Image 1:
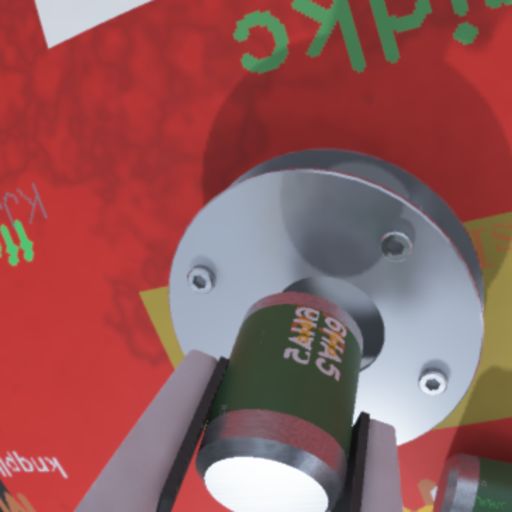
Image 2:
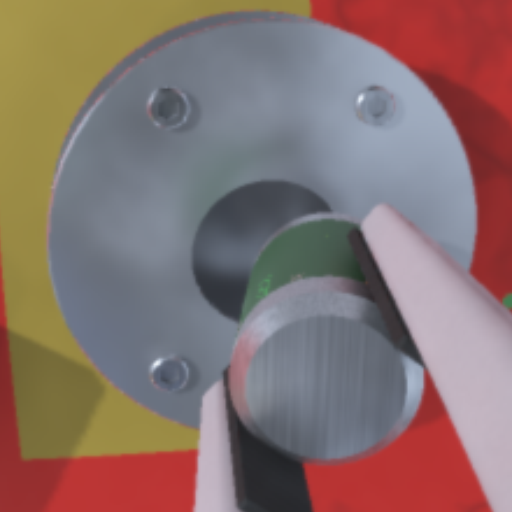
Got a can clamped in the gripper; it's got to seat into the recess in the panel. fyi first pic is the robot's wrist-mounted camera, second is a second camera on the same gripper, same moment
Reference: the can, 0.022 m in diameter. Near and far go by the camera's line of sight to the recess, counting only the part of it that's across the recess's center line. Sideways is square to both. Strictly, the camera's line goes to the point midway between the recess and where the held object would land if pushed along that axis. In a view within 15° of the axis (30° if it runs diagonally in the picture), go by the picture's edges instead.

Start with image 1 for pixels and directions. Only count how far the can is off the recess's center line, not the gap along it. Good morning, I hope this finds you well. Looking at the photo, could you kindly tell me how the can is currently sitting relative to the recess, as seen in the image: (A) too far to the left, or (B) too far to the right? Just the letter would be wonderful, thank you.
A

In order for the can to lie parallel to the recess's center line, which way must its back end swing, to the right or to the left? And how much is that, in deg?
9 degrees left

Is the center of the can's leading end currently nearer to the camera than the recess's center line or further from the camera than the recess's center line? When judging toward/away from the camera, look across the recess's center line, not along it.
nearer

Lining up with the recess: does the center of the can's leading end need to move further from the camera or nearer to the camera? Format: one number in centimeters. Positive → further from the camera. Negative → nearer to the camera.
+0.53

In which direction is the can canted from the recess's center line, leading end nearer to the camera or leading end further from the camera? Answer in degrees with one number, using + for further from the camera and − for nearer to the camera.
-10

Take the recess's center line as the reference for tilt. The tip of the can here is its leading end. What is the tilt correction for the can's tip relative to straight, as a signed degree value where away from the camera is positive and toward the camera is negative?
+10°

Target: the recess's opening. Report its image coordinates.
(327, 329)

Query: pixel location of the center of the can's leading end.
(303, 331)

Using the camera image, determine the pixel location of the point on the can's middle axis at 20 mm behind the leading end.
(282, 417)

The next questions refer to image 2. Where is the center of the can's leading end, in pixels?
(328, 282)

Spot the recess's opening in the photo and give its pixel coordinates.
(269, 255)

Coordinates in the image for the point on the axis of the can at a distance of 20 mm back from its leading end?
(327, 338)

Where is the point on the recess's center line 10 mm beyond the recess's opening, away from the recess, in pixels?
(280, 276)

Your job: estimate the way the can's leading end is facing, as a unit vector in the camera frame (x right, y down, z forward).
[0.09, -0.20, 0.98]

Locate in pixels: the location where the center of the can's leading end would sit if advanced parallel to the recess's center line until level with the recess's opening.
(311, 256)

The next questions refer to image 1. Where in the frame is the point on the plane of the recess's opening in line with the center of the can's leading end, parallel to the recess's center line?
(319, 300)
